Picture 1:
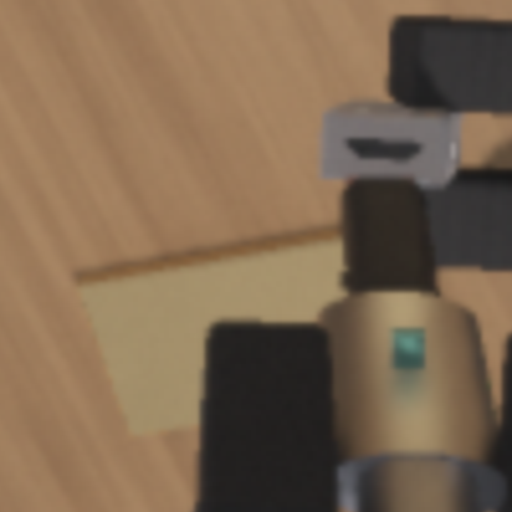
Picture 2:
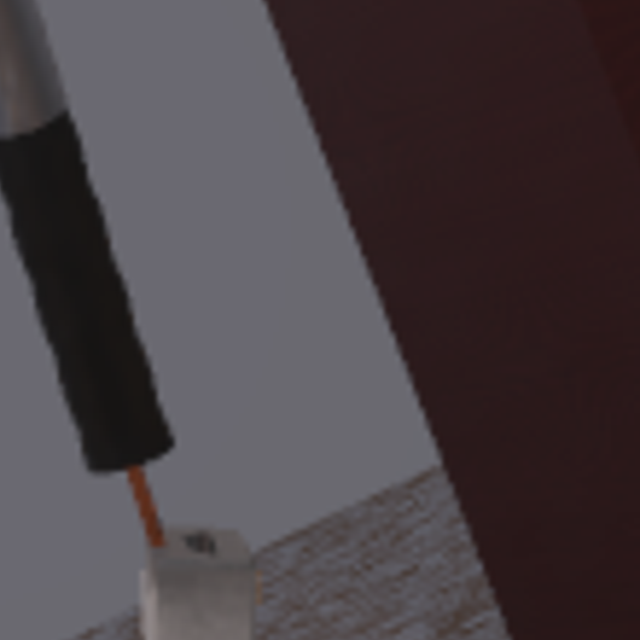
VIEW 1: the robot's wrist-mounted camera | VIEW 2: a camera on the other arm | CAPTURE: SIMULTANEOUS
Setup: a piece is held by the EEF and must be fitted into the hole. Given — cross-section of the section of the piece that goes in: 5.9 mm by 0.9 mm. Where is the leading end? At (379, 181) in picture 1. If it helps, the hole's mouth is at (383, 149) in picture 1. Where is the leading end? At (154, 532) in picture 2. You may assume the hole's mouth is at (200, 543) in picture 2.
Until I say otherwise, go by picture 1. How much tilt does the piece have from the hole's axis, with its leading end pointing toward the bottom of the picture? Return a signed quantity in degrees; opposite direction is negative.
-19
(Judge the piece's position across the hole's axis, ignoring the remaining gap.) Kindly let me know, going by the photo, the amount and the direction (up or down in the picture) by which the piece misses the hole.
Down, 2.6 mm
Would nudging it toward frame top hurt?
No
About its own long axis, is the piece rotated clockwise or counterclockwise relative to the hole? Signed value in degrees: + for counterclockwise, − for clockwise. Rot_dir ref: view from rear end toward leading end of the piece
+1
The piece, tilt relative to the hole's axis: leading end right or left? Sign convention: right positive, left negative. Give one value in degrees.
-7
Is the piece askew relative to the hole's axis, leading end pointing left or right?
Left
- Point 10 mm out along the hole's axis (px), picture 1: (372, 157)
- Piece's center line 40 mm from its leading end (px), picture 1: (408, 420)
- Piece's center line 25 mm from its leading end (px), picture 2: (27, 127)
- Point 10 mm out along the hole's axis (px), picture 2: (204, 371)
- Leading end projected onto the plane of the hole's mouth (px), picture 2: (154, 541)
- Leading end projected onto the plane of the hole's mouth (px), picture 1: (380, 180)
